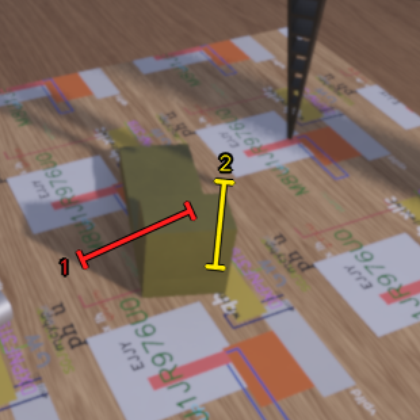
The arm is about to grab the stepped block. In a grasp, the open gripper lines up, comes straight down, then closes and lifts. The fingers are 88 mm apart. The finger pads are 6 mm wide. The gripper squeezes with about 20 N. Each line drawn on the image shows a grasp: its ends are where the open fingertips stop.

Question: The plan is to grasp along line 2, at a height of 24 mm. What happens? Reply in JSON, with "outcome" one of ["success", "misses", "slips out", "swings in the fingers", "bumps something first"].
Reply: {"outcome": "bumps something first"}
